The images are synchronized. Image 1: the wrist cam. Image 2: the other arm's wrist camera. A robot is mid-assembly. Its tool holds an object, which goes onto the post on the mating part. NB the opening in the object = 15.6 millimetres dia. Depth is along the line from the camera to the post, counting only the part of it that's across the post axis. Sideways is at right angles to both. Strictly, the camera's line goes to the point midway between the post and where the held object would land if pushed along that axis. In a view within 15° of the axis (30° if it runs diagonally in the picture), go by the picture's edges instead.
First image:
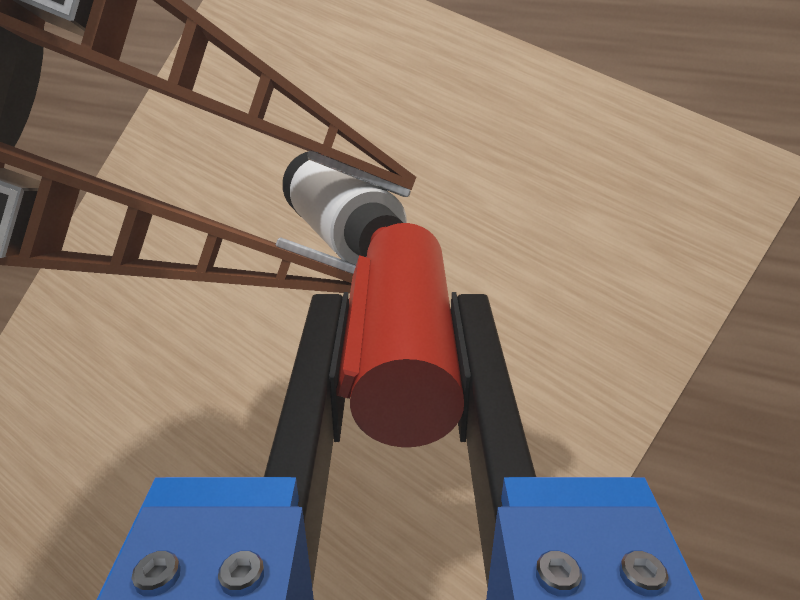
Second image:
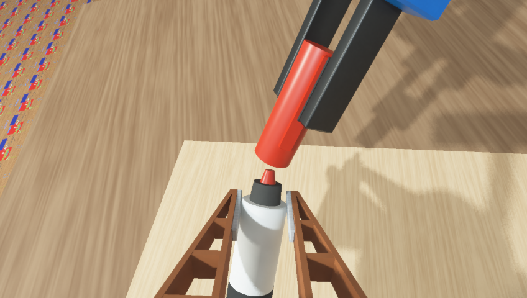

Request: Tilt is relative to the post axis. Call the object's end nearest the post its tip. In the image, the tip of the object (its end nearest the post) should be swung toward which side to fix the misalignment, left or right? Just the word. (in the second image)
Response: right
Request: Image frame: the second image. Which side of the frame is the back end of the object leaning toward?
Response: Right
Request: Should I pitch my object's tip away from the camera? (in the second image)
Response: No.
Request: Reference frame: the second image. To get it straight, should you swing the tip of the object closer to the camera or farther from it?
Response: closer
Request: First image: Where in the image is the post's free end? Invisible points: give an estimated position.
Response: (393, 248)
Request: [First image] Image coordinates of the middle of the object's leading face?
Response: (404, 257)
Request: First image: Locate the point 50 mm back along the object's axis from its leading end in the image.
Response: (406, 394)
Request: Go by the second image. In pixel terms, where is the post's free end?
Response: (270, 170)
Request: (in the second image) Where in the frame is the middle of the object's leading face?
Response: (272, 156)
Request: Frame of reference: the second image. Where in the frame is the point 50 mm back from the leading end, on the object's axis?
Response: (321, 55)
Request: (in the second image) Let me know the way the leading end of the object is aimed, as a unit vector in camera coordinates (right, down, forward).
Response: [-0.38, 0.82, 0.44]
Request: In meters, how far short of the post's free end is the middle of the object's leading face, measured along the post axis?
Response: 0.006 m
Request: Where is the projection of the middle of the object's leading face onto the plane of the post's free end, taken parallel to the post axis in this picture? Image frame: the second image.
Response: (269, 170)
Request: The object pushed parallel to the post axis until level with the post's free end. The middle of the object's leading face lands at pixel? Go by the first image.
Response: (393, 248)
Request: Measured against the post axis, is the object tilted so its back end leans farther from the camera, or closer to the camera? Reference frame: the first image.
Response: Closer
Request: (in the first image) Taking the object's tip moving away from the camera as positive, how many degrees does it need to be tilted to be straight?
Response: -15.6°
